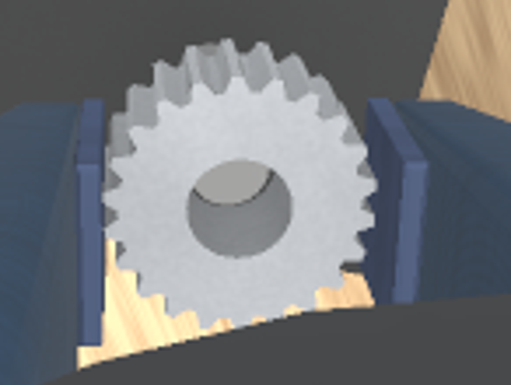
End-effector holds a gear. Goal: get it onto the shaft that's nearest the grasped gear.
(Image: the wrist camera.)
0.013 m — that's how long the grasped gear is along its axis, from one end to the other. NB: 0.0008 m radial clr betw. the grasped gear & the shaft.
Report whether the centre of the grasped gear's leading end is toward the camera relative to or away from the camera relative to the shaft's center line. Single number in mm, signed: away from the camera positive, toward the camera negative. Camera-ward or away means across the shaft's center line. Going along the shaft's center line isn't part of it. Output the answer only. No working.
-1

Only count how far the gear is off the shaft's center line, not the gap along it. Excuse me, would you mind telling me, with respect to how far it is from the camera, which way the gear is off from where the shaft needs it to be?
Too near the camera

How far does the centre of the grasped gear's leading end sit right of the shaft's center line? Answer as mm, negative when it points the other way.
0

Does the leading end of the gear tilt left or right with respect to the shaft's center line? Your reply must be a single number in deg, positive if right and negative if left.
0
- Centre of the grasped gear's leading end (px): (228, 161)
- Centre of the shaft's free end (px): (228, 167)
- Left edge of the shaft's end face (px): (188, 175)
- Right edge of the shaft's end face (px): (268, 158)
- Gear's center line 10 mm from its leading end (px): (236, 196)
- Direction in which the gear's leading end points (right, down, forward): [0.00, -0.39, 0.92]
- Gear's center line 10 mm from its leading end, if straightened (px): (235, 196)
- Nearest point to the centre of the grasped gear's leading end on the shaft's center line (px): (228, 167)
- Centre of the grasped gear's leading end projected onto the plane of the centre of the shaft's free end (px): (228, 161)
